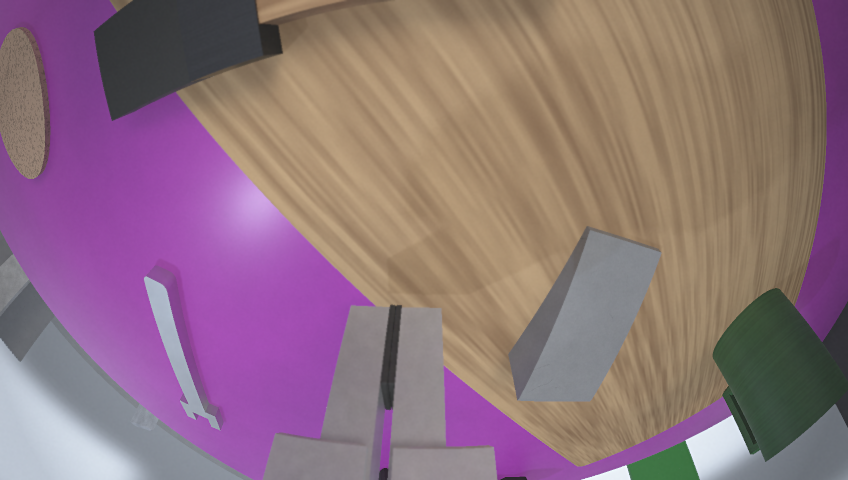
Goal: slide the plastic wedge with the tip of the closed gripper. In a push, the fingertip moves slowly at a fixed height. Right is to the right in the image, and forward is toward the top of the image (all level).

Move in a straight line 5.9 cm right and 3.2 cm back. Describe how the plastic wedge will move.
It slides, and turns counterclockwise by about 25° (seen from above).

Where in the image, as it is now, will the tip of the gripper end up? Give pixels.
[536, 367]

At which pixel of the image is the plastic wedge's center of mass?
[577, 336]

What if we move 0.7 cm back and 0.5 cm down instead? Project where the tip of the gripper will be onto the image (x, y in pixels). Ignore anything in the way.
[398, 322]

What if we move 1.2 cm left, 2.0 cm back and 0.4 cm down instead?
[371, 344]

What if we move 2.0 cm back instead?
[400, 354]
